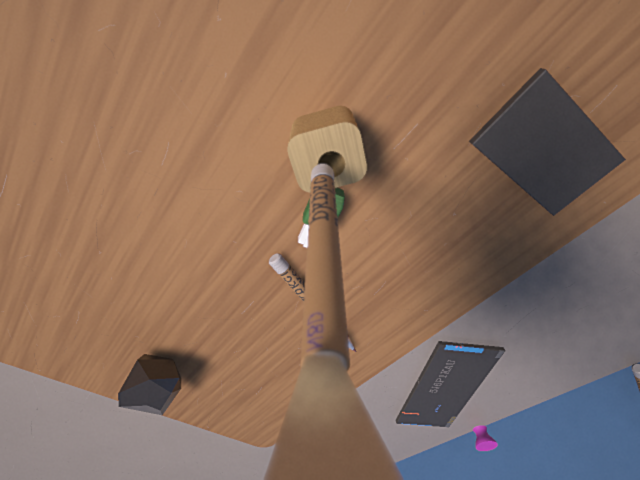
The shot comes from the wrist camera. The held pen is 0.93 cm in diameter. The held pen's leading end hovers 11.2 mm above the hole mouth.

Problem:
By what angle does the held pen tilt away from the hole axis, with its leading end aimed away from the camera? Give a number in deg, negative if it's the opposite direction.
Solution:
0

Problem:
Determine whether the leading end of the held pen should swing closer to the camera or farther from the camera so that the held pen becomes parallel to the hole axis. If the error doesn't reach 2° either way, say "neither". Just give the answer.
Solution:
neither

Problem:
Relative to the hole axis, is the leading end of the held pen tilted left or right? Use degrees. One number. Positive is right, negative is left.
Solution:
1

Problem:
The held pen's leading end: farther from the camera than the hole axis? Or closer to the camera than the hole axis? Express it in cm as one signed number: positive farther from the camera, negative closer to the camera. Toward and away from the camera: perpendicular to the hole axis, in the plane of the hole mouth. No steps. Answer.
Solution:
-0.08

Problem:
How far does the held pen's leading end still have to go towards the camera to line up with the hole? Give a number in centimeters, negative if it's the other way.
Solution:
-0.08

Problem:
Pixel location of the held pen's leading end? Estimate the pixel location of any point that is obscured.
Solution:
(322, 173)

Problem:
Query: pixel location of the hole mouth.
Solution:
(331, 164)

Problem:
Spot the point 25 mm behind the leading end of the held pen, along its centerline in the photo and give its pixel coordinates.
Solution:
(322, 201)

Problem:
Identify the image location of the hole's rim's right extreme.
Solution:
(345, 163)

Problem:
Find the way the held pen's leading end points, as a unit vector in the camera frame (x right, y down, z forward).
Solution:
[0.00, -0.56, 0.83]

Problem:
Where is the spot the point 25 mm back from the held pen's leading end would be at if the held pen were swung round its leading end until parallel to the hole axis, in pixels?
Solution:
(323, 202)

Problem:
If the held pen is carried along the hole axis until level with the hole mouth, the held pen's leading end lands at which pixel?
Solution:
(322, 163)

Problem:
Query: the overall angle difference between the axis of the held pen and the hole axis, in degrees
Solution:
1
